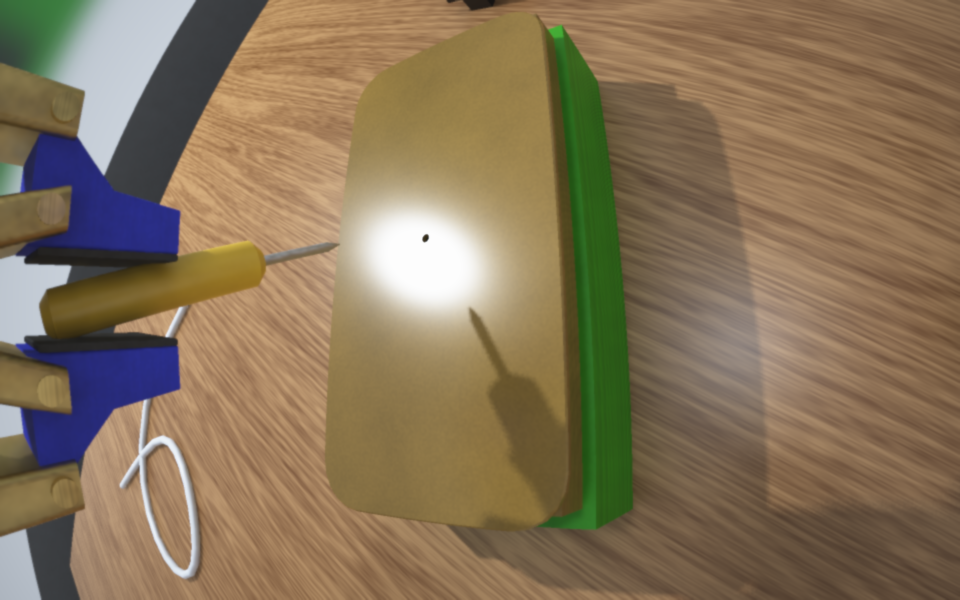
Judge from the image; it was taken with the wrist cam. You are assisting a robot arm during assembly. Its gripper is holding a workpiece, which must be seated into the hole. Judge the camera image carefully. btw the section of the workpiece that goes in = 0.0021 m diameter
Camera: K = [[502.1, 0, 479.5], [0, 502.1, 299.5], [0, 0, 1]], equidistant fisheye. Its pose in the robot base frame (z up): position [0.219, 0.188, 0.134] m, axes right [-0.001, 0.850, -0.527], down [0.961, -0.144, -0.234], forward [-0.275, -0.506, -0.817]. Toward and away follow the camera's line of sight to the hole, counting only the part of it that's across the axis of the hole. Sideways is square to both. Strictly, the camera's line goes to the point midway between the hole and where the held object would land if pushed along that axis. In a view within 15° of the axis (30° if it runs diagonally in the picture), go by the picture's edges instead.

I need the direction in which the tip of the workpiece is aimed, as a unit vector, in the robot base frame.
[-0.43, 0.24, -0.87]

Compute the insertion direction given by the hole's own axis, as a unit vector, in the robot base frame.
[0.00, 0.00, -1.00]

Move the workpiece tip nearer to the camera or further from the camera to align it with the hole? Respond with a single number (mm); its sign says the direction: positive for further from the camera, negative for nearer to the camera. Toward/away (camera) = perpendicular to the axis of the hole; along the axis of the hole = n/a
-0.6

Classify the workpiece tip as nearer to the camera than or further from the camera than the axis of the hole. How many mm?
0.6 mm further

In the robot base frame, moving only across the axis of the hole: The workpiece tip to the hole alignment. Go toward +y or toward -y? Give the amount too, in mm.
5.6 mm +y

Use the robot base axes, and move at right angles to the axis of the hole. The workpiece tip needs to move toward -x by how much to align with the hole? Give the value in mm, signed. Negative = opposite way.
8.2

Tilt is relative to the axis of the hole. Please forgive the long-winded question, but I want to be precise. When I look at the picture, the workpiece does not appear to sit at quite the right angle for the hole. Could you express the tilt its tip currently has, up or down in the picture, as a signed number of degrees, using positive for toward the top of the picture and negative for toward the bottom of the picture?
+29°

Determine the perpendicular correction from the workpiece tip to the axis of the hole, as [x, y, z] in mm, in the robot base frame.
[-8.2, 5.6, 0.0]
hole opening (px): [425, 238]
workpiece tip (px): [339, 244]
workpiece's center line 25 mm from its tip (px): [233, 268]
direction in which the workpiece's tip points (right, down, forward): [0.66, -0.24, 0.71]
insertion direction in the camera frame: [0.53, 0.23, 0.82]
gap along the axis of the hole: 23.0 mm
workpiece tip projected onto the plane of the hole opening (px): [406, 273]
